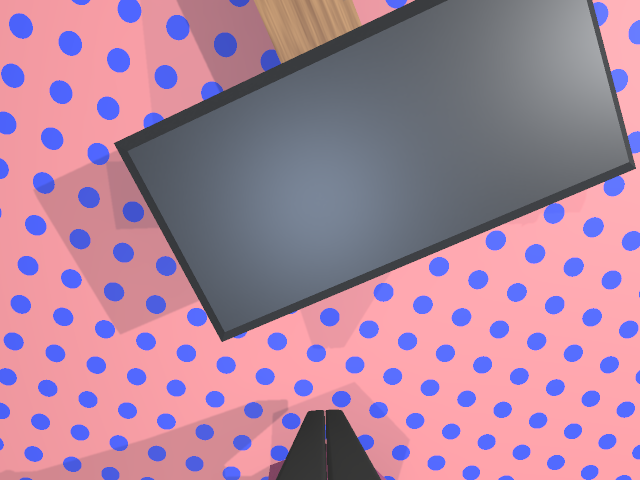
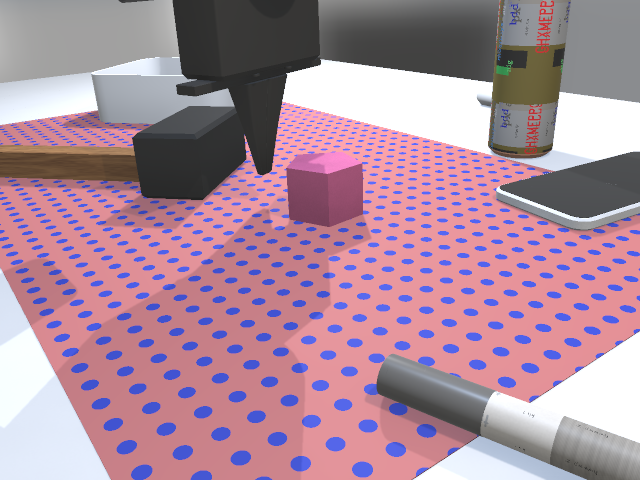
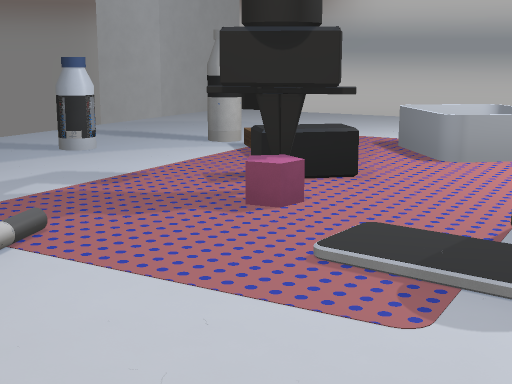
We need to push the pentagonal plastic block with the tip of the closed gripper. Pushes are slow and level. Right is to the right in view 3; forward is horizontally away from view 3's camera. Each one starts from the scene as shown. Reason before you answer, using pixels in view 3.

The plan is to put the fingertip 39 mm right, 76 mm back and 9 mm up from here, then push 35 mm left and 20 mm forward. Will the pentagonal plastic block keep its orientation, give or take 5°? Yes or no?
Center of mass: (272, 179)
Path: (334, 171) to (288, 167)
Looking along the push, its line passes 1 mm left of the center of mass.
That leaves almost no lever to turn it.
Answer: Yes

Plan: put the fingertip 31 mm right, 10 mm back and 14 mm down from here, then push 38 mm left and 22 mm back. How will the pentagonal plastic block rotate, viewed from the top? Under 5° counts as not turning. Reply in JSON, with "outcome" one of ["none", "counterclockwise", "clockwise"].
Center of mass: (272, 179)
Path: (315, 184) to (272, 188)
Looking along the push, its line passes 15 mm right of the center of mass.
Pushing on the right turns it counterclockwise.
Answer: {"outcome": "counterclockwise"}
